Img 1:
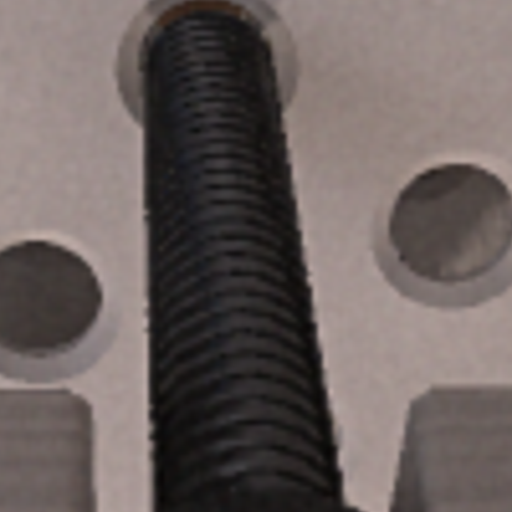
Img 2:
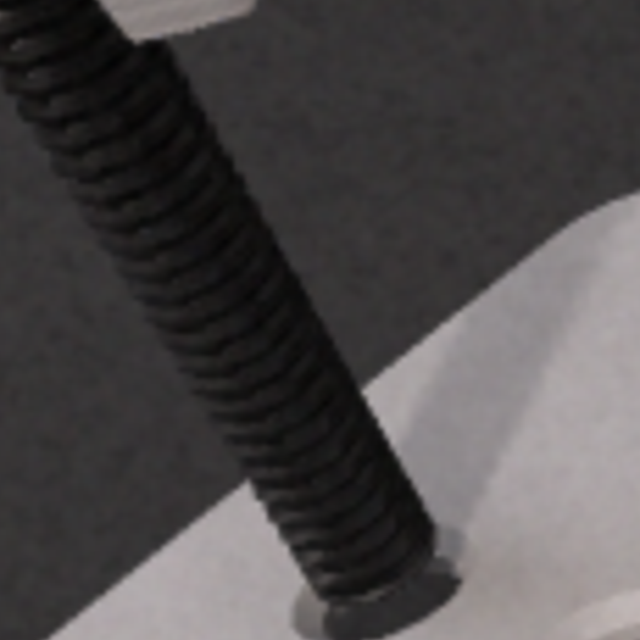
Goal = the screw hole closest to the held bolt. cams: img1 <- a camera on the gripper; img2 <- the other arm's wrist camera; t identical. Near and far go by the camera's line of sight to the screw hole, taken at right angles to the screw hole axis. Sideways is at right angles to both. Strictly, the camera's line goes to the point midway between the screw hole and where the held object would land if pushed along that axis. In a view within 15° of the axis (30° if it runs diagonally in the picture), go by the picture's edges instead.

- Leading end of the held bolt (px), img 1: (207, 66)
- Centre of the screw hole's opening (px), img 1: (207, 69)
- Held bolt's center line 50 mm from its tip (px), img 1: (238, 404)
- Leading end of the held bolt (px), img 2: (376, 560)
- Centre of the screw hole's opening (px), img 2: (383, 584)
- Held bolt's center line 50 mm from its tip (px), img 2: (82, 58)
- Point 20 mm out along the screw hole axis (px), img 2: (285, 385)
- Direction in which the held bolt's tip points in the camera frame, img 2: [0.31, 0.65, 0.70]
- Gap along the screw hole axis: 1.8 mm
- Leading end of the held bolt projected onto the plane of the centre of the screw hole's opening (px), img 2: (384, 578)
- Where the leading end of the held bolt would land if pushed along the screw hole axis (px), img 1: (206, 60)
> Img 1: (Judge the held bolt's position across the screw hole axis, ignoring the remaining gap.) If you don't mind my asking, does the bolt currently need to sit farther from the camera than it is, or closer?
farther
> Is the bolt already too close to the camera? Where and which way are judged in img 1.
Yes
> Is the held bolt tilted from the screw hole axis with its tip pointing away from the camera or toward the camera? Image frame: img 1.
Toward
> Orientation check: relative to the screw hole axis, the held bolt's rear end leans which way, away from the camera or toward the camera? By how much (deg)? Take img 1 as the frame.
Away, 8 degrees
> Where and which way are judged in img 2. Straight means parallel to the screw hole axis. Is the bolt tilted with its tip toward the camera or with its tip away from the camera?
It's tilted 7° with its tip away from the camera.
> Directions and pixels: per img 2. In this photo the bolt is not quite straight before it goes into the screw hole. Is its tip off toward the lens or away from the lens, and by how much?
Away from the lens, 7°
